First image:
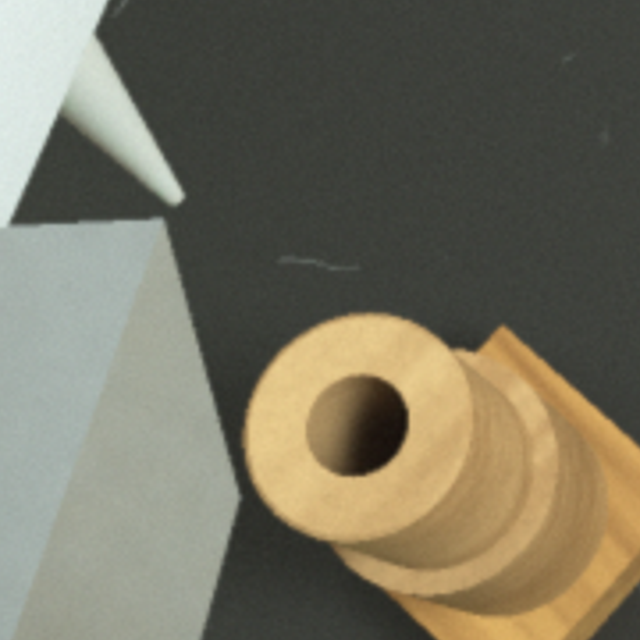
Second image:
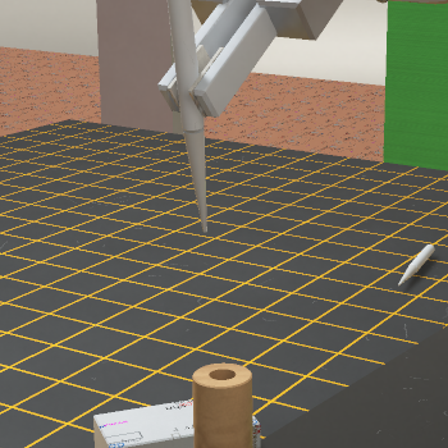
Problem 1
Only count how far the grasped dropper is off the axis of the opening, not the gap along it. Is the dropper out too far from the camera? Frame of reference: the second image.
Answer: No
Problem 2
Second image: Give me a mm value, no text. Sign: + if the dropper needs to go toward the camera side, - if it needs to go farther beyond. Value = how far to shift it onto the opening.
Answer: -6.1
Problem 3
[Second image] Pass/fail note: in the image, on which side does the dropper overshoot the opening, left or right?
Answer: Left
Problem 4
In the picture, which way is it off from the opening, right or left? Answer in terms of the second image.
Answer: left
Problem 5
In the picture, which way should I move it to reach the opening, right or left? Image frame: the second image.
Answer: right
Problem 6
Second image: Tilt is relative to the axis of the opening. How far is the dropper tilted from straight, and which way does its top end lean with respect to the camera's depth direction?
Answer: 7 degrees, top end toward the camera
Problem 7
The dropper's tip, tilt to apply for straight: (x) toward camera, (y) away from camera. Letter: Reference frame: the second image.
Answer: x
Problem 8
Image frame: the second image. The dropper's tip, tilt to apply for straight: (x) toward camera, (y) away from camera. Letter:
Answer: x
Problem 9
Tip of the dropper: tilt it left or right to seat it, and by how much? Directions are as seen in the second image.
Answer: Left by 5°
